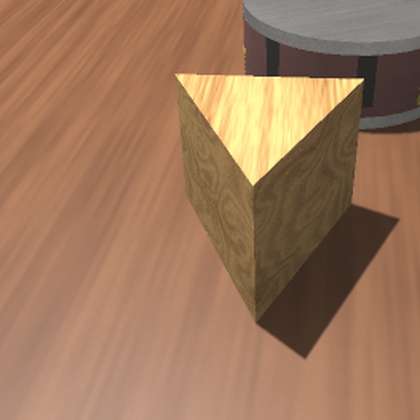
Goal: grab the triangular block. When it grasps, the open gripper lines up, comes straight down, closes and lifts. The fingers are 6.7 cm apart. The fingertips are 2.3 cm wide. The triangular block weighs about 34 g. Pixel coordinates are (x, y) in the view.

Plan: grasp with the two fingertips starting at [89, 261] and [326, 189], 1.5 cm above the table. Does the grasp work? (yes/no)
no
